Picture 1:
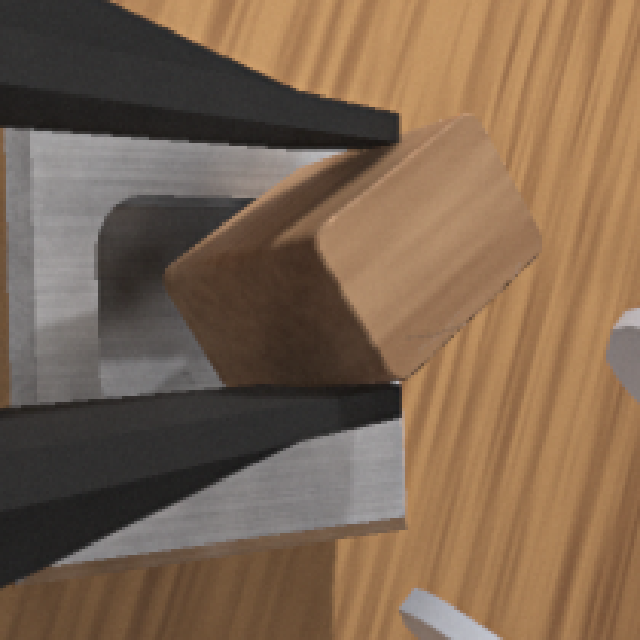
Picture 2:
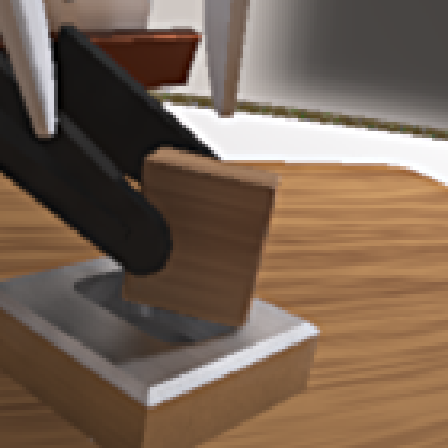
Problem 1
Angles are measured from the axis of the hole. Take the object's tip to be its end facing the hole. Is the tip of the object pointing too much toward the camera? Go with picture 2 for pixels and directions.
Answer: Yes

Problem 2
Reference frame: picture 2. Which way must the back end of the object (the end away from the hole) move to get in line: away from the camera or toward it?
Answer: Toward it

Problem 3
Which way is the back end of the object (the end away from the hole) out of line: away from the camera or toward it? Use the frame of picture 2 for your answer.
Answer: Away from the camera

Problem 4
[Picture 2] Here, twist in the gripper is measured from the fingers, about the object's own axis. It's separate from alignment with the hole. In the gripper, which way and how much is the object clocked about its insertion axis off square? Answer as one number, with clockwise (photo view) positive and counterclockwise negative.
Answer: -32°

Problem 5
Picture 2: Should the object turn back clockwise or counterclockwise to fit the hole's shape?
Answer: clockwise

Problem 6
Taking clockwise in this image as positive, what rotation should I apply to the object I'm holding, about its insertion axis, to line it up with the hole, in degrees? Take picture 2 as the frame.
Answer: +32°

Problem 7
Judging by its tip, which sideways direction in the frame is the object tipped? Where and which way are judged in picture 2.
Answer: Left

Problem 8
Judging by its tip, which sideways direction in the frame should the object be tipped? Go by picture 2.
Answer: Right

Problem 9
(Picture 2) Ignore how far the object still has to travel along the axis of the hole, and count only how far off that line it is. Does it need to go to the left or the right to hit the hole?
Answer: left

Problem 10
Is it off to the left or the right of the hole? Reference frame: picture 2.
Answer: right

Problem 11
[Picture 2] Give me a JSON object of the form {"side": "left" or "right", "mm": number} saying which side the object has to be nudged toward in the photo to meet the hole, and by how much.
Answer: {"side": "left", "mm": 5.5}
